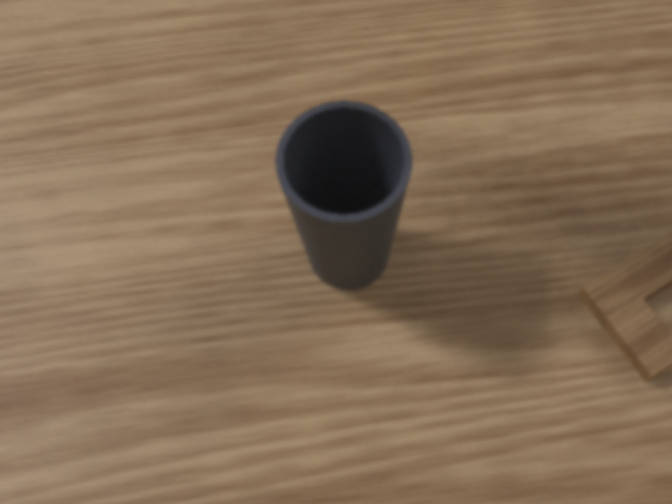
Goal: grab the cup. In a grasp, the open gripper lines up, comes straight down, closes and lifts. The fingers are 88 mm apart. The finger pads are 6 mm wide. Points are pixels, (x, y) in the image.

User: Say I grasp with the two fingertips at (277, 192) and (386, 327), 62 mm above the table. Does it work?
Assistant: No.
